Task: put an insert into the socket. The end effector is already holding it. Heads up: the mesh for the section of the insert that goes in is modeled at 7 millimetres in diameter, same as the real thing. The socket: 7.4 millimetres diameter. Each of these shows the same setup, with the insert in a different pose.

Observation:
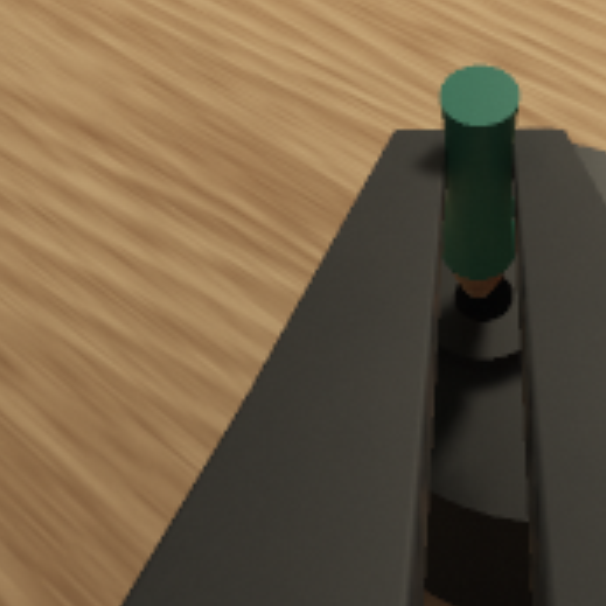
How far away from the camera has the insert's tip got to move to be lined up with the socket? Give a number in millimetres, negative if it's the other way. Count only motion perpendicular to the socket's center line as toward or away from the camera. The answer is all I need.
-1.0
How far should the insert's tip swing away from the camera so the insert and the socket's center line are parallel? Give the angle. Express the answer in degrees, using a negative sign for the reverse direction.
-2
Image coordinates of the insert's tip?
(478, 287)
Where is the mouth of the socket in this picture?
(483, 295)

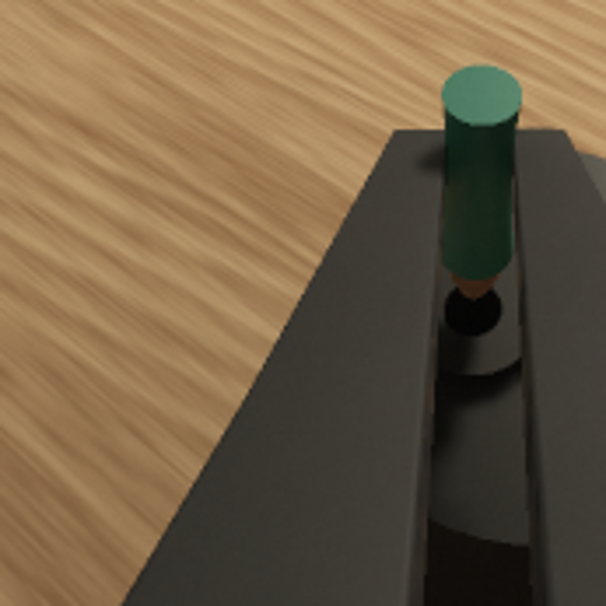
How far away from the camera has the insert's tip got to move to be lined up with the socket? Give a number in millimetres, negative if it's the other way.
-1.6
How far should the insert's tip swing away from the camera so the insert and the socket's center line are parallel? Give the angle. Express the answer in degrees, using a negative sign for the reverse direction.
1
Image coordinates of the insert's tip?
(473, 288)
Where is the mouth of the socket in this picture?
(472, 308)

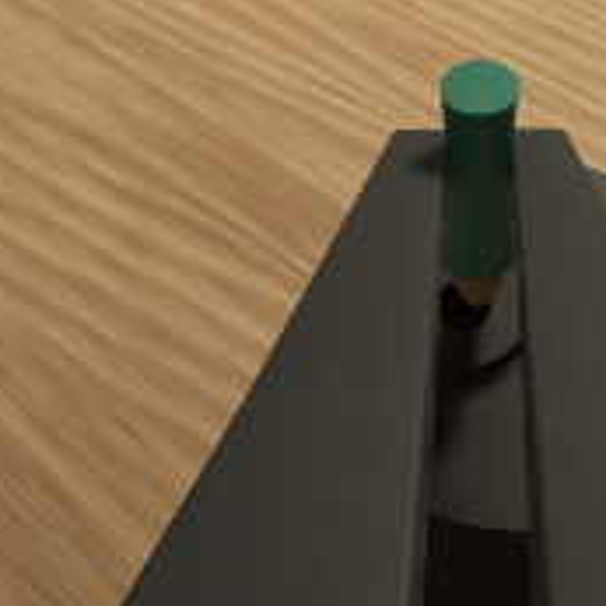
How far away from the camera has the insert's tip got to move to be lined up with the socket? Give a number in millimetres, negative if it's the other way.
0.1
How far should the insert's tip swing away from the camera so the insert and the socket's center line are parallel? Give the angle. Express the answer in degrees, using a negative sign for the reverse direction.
0
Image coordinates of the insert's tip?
(478, 296)
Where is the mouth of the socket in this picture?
(461, 304)

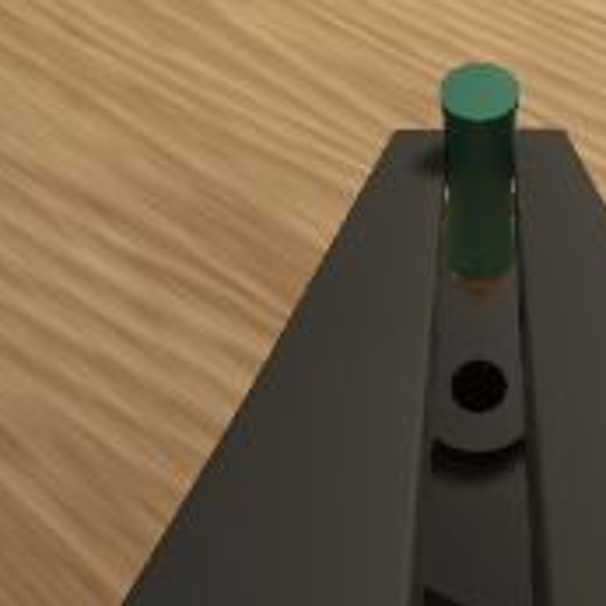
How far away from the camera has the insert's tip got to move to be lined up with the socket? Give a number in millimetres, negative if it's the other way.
0.0
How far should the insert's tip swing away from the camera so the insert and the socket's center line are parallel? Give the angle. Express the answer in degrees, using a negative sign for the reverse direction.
0
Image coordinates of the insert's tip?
(478, 291)
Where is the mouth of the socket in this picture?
(478, 385)

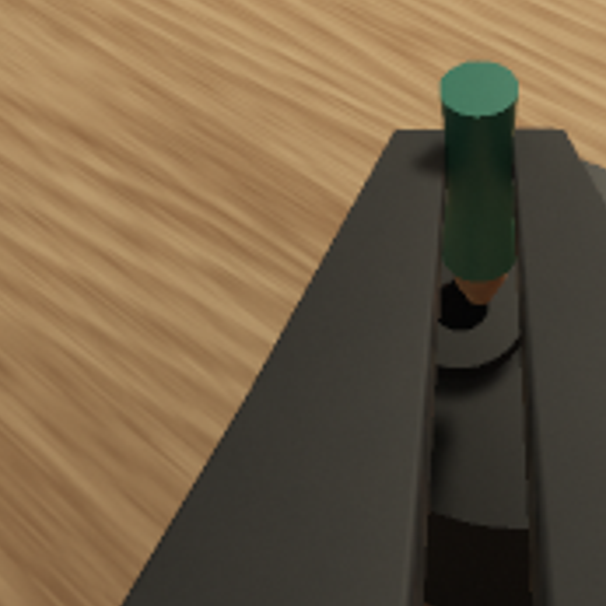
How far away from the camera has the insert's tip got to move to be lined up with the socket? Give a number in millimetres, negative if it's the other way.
3.8
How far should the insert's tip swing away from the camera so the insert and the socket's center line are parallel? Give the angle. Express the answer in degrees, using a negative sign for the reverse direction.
3
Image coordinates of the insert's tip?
(479, 294)
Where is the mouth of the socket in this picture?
(460, 304)

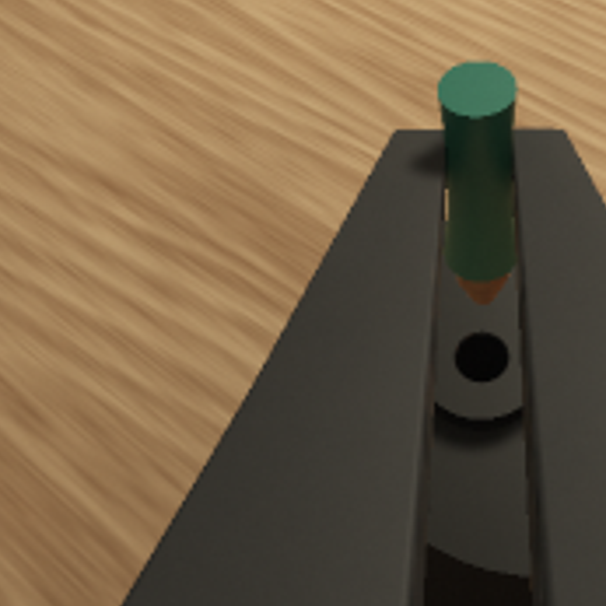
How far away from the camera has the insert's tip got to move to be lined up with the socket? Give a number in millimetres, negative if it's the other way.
6.5
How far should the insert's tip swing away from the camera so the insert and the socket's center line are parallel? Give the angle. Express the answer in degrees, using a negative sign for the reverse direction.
2
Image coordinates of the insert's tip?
(483, 294)
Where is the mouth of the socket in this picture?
(481, 356)

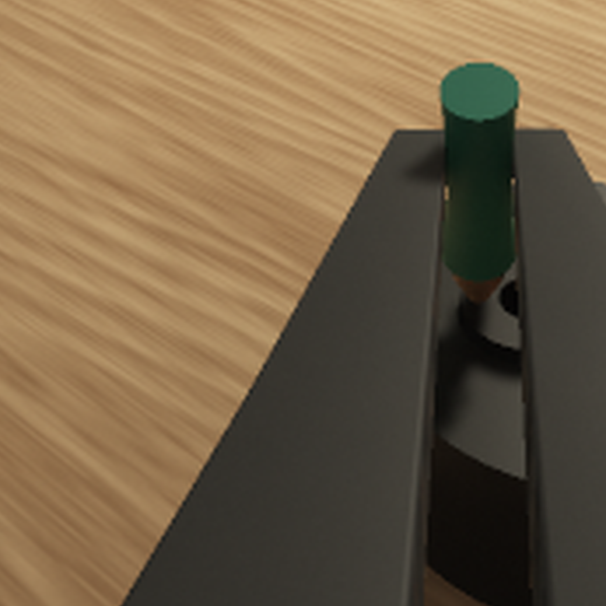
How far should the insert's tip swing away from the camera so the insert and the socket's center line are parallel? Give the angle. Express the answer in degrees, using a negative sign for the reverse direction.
-12
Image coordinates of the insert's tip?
(478, 291)
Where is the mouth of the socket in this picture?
(527, 298)

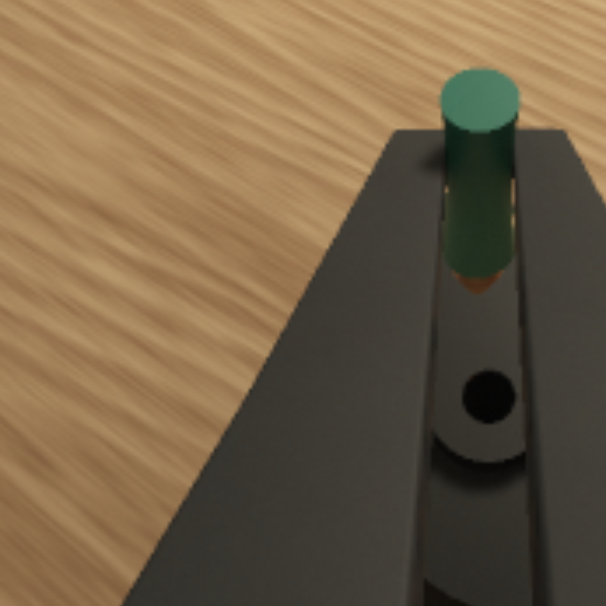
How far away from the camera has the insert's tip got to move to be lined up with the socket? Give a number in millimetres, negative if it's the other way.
3.0
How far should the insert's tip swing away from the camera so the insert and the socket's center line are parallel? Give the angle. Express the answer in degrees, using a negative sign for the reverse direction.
-1
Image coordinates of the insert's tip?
(477, 283)
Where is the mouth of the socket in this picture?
(488, 396)
